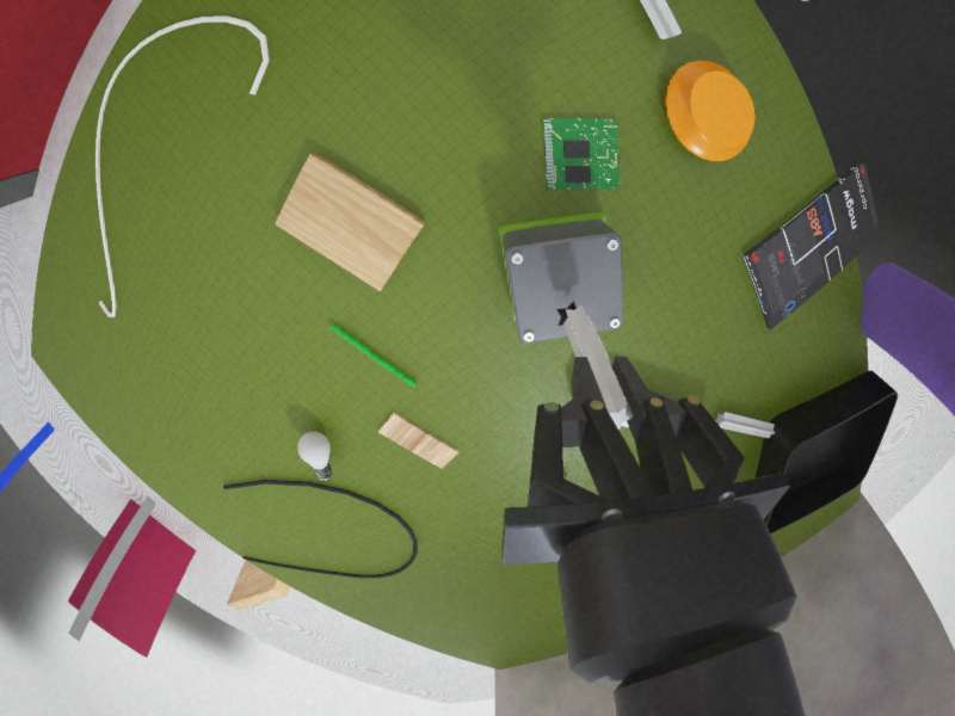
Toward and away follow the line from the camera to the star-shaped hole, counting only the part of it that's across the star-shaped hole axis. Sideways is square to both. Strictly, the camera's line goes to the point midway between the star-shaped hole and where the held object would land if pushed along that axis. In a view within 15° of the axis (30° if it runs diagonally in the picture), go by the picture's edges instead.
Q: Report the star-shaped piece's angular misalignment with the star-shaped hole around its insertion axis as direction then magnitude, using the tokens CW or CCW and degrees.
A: CW 10
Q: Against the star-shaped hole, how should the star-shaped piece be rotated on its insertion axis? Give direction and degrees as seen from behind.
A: Anticlockwise 10°
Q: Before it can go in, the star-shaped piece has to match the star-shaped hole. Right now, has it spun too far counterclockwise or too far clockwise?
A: clockwise
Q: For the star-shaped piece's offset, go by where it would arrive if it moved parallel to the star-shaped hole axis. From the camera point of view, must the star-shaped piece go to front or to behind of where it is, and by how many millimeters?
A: To behind, 5 mm
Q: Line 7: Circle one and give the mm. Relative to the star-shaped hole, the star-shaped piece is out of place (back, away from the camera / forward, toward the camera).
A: Forward, toward the camera, 5 mm
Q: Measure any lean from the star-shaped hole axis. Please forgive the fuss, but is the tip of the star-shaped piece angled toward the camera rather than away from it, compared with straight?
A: Yes
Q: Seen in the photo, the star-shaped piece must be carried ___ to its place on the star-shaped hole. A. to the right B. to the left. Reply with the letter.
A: B
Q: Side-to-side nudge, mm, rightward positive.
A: -2 mm
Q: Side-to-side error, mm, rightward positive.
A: 2 mm
